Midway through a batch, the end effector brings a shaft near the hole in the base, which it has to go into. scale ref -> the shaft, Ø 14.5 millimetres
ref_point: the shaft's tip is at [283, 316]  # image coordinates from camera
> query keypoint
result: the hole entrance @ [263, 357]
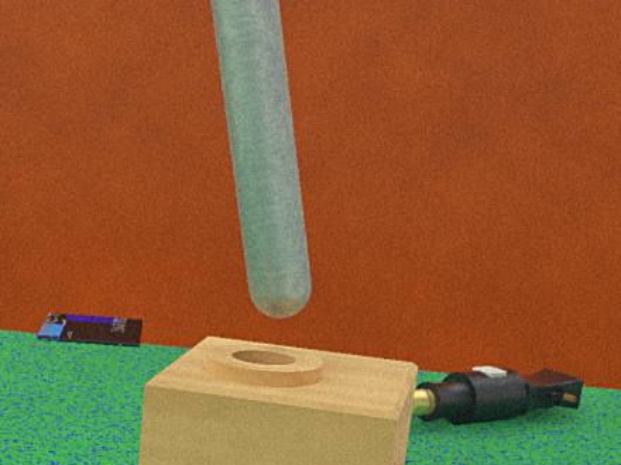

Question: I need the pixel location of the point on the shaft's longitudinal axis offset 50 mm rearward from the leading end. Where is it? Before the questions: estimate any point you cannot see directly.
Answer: [256, 96]

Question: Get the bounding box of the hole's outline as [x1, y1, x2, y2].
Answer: [231, 350, 296, 365]

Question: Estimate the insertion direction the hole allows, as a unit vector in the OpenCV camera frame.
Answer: [-0.07, 0.94, 0.32]

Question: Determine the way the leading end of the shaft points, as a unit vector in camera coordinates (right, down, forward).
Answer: [0.15, 0.93, 0.33]

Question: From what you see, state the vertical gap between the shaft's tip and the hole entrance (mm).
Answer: 8.3 mm

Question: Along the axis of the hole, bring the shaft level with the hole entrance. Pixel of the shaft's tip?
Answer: [280, 351]

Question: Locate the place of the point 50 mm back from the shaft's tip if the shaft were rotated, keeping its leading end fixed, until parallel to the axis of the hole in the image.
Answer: [307, 94]

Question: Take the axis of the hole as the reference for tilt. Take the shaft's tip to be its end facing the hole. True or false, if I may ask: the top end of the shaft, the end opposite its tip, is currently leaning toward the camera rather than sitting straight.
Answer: True

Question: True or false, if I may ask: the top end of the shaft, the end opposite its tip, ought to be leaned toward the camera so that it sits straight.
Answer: False

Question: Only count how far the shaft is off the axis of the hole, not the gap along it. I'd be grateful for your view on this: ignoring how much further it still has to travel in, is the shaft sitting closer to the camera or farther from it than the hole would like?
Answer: farther

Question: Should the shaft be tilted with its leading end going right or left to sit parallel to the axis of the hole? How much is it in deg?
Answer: Left, 13°

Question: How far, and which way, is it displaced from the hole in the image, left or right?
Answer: 3.6 mm right
